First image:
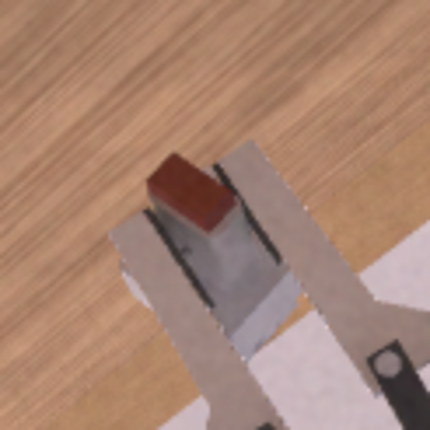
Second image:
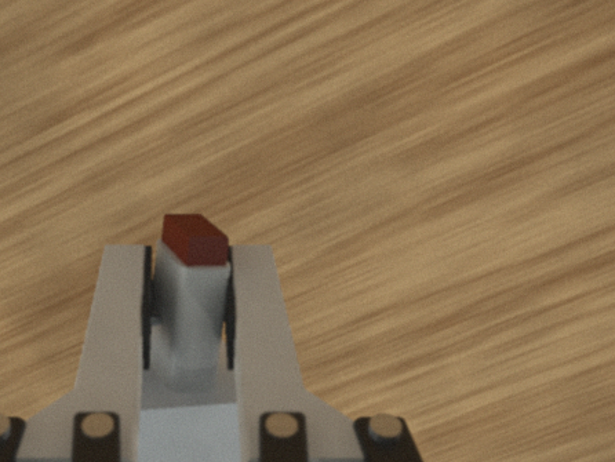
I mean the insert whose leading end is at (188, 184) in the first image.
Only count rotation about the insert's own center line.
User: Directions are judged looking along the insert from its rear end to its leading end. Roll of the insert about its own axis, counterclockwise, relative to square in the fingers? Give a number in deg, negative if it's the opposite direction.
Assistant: -19
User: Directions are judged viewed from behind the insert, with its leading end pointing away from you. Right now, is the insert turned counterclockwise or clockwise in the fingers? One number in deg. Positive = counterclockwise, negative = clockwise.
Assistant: -19
